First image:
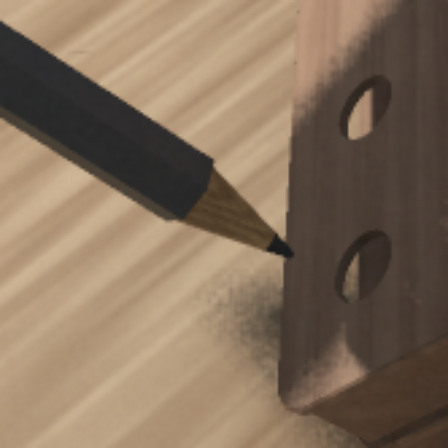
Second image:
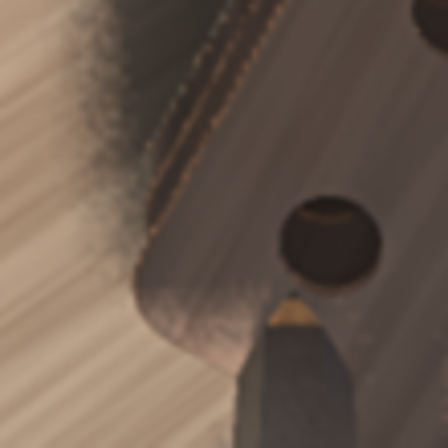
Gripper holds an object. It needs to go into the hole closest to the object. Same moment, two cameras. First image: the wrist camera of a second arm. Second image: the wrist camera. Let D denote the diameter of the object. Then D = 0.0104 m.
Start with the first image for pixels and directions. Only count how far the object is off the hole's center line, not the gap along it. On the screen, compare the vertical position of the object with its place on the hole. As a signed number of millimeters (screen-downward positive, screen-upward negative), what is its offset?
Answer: +3.7 mm

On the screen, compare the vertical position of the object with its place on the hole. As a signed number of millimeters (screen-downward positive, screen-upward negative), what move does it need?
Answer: -3.7 mm

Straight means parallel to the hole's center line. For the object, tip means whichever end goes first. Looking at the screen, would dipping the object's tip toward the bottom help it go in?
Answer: No

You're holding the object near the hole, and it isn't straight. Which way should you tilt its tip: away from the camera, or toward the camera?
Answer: away

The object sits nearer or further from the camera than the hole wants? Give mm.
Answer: Further, 1.2 mm.
